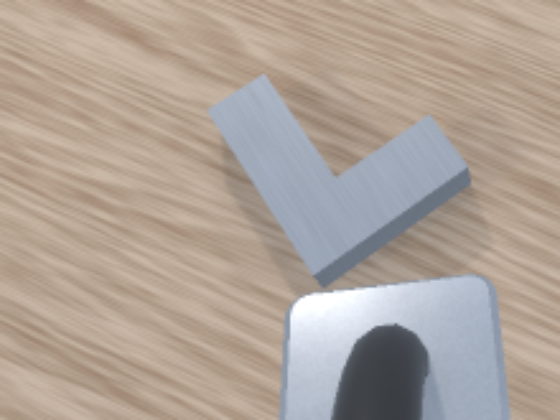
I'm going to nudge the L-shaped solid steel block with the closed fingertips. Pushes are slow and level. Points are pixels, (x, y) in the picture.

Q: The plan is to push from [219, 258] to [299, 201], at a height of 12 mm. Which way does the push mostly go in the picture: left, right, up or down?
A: right

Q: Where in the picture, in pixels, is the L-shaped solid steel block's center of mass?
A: [332, 179]

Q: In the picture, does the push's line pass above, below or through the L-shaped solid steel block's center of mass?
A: Through it

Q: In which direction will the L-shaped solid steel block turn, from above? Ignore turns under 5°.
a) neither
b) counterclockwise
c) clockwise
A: a
